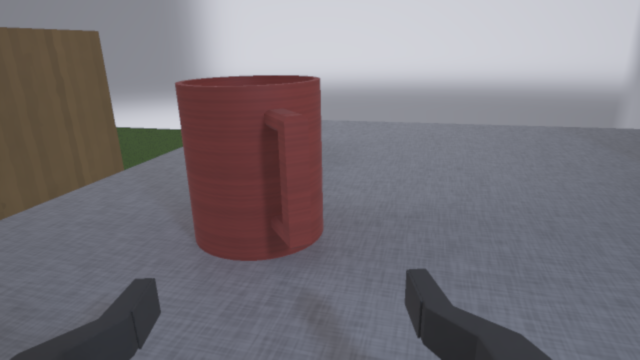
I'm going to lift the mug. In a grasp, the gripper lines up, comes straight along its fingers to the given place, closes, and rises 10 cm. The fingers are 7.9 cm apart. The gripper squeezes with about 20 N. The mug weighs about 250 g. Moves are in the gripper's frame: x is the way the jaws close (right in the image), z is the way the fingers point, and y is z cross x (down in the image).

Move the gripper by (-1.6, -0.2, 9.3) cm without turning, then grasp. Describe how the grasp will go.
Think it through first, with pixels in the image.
Open fingertips: (189, 190) and (335, 186)
Their height above the table: 4.4 cm
Way in: clear.
The fingers overlap it by 2.4 cm from their tips.
Width at the pads: 1.0 cm
Once gripped, the pads press on it about 5° from head-on.
Weight: about 250 g
Center of mass: (259, 172)
The pads can hold that.
Answer: It's held firmly, and lifts cleanly.

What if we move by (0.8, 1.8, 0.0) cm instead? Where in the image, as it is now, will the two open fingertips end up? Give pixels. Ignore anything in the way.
(189, 342) and (425, 333)

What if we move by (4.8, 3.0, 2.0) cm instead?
(311, 325) and (510, 317)

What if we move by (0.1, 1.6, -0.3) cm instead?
(165, 342) and (407, 332)
